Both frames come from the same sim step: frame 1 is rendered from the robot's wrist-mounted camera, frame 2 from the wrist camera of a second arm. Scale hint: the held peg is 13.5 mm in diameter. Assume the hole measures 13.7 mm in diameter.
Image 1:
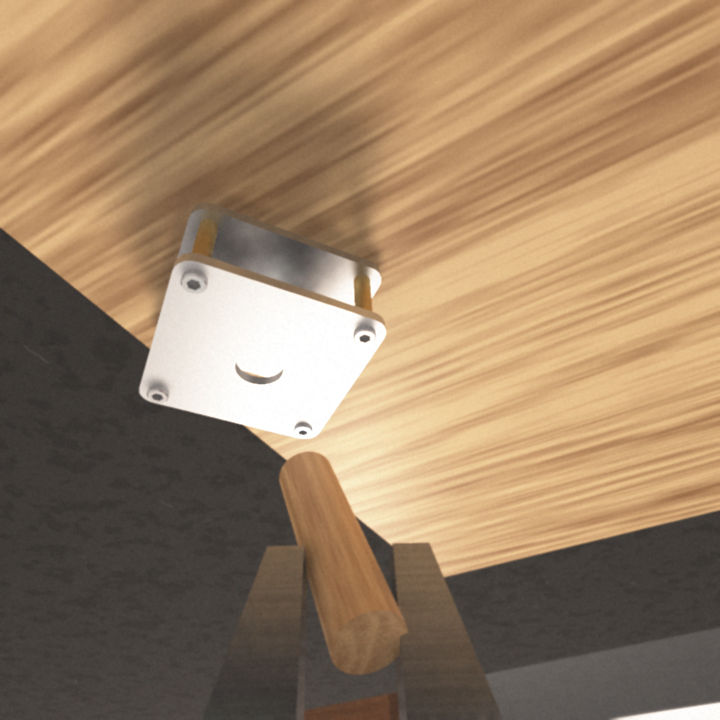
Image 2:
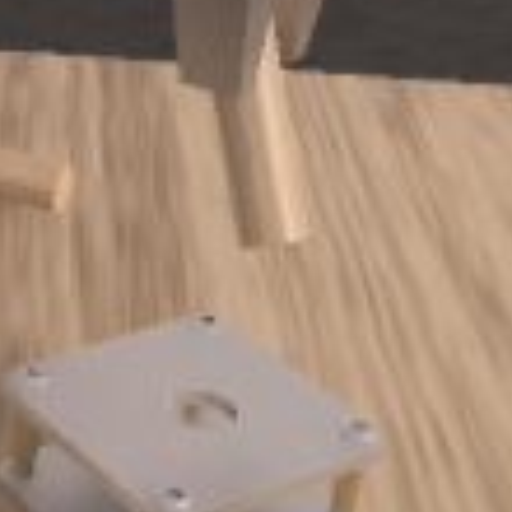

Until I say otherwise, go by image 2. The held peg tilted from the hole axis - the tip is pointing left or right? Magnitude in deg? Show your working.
Tip at (274, 243)
20 mm back along its center line: (256, 140)
If it were straight, that would be at (289, 148)
The difference has a component of 33.7 px left
At about 5.37 px/mm, that's 33.7 / 5.37 = 6.3 mm
Its tail end leans asin(6.3 / 20) = 18° that way, so its tip points right
Answer: Right, 18°

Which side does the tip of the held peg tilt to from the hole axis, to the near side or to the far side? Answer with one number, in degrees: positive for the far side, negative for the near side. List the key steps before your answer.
If it were straight, the held peg would be seen about 63° from end-on
It's seen about 87° from end-on
Its tail end leans 87 - 63 = 24° to the far side, so its tip points to the near side
Answer: -24

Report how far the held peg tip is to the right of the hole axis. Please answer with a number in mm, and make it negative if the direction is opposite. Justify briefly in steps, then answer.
Tip at (274, 243), hole at (201, 409)
Gap along the axis ≈ 32.6 mm
Pushed straight in, it lands at (251, 386)
Its miss has a component of 45.8 px right
Scale that way ≈ 5.1 px/mm
Offset = 45.8 / 5.1 = 9.0 mm
Answer: 9.0

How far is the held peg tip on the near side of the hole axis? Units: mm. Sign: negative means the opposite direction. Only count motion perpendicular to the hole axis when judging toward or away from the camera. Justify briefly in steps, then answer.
Image 2: tip at (274, 243), hole at (201, 409)
Image 1: tip at (306, 475), hole at (259, 369)
Let g be the gap along the axis, d the offset away from image 2's camera, and s the offset to the right in image 2
s ≈ 9.0 mm
In image 2 it looks 33.6 mm out along the axis: 0.84 g + 0.54 d - 0.01 s = 33.6
In image 1 it looks 14.6 mm across the axis (right is positive): 0.85 d + 0.53 s = 14.6
Solving: g = 32.7 mm, d = 11.6 mm
Answer: -11.6
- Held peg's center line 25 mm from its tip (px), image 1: (329, 535)
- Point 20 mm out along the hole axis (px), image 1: (252, 425)
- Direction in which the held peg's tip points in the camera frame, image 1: [-0.28, -0.34, 0.90]
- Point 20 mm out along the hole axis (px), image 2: (214, 322)
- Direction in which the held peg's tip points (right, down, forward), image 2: [0.18, 0.98, 0.04]
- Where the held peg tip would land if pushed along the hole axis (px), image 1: (309, 378)
